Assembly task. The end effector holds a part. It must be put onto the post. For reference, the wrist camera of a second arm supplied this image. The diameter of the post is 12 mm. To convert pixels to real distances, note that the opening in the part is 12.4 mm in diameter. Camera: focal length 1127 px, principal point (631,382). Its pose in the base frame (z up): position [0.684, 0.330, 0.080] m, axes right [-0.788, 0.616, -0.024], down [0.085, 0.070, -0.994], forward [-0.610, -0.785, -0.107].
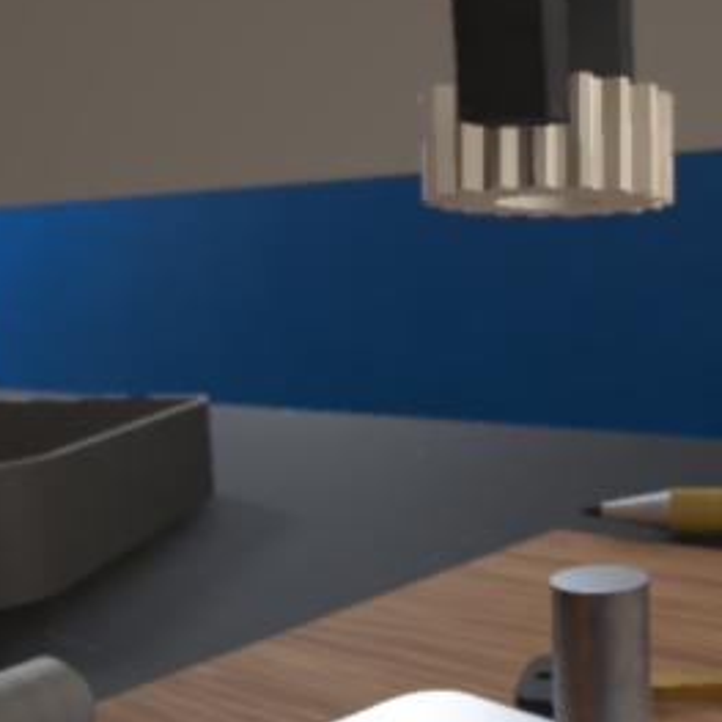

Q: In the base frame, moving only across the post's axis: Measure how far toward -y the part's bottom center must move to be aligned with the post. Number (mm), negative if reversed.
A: -3.2
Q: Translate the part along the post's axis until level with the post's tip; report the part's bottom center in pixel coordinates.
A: (560,578)
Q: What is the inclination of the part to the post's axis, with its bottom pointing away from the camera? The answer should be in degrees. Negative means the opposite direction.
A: -4.0
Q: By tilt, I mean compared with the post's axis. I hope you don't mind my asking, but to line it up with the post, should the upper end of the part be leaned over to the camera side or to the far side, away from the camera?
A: Camera side
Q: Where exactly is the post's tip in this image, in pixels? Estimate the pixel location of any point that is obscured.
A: (599,578)
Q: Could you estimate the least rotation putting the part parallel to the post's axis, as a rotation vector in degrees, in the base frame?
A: [-3, 3, 0]
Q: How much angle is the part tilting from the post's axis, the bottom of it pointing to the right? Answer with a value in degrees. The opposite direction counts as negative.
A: -1.2
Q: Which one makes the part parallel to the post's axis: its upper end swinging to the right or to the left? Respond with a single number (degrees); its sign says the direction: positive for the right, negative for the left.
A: -1.2
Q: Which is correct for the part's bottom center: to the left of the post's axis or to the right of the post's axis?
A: Left
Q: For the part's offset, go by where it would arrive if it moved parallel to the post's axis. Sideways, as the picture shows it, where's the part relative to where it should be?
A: Too far left
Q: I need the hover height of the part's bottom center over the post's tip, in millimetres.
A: 45.4 mm
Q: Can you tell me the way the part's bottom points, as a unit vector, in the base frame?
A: [0.06, 0.05, -1.00]
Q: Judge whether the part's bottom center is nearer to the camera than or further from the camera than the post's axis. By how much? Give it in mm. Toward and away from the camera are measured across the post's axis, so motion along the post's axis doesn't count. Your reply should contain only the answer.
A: Further, 0.6 mm
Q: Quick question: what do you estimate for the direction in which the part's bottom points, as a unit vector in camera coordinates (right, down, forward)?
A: [0.01, 1.00, 0.04]
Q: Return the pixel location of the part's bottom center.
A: (548,202)
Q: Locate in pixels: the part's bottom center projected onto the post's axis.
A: (588,201)
